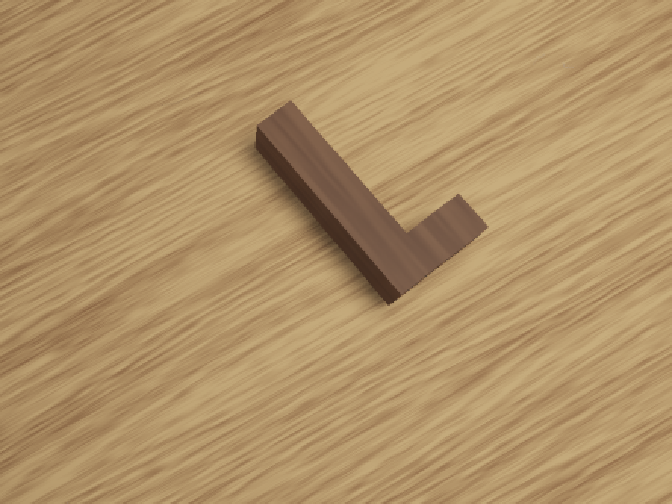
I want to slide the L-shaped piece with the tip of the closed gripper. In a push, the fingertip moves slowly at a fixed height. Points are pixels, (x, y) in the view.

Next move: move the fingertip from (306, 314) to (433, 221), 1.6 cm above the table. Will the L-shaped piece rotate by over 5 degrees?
Yes.
